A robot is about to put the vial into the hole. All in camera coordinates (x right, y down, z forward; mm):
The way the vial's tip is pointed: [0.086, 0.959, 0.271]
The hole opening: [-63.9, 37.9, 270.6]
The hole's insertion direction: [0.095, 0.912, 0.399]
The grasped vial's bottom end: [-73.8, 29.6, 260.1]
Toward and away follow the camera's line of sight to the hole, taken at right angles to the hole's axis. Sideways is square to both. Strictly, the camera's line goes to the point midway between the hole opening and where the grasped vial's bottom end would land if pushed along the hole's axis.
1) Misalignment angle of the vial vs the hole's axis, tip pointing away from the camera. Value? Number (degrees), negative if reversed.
-7
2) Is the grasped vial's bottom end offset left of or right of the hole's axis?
left
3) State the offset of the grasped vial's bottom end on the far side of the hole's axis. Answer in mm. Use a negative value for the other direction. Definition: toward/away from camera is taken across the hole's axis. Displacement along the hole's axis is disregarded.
-2.9
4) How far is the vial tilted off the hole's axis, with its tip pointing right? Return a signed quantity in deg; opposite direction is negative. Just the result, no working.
-3
